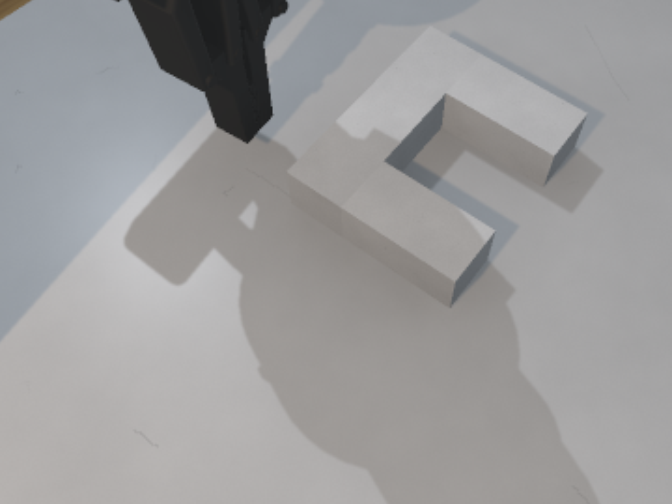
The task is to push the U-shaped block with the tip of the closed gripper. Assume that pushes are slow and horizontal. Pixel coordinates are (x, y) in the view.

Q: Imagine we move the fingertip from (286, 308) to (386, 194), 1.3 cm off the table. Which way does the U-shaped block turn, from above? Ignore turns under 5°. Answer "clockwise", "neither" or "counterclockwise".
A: neither
